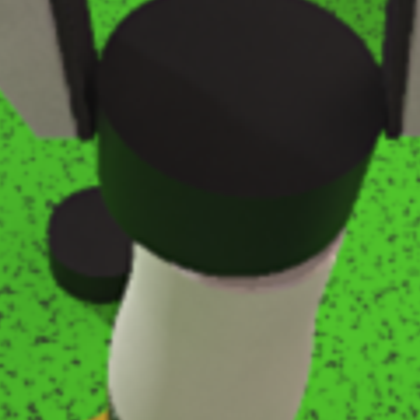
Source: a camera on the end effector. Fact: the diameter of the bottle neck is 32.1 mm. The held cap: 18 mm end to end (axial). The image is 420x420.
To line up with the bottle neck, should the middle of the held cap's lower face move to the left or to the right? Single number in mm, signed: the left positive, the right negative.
-3.1
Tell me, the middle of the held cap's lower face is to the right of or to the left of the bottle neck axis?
Left
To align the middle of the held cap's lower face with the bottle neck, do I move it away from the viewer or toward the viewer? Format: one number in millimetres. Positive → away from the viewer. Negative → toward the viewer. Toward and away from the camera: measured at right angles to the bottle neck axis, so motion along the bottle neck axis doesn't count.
3.9
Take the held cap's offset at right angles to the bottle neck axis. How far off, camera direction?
3.9 mm too close to the camera.
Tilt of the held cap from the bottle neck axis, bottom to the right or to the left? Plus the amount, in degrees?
0 deg
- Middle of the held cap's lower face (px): (229,167)
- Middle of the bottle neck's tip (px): (244,199)
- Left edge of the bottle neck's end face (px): (145,179)
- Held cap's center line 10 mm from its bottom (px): (237,120)
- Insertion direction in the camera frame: [-0.15, 0.61, 0.78]
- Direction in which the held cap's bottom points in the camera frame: [-0.14, 0.61, 0.78]
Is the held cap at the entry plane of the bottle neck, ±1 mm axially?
No
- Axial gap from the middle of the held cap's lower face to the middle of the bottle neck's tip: 12.1 mm
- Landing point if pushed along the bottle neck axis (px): (220,216)
